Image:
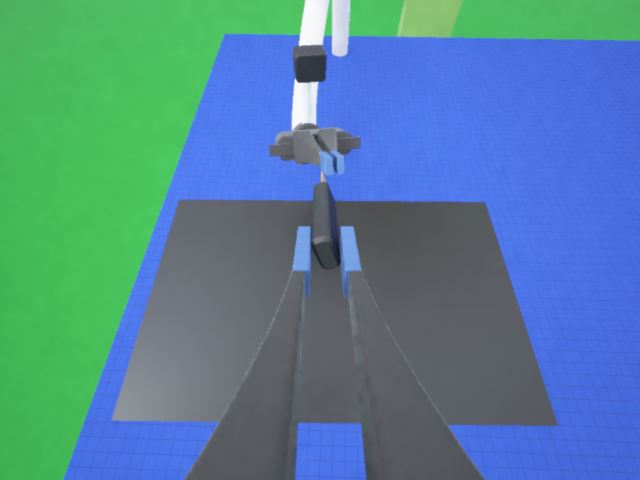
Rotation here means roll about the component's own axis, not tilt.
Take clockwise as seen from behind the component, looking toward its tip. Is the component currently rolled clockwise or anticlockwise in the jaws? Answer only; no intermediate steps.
Anticlockwise
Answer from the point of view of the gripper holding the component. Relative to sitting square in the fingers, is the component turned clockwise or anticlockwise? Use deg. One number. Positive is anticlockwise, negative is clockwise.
21
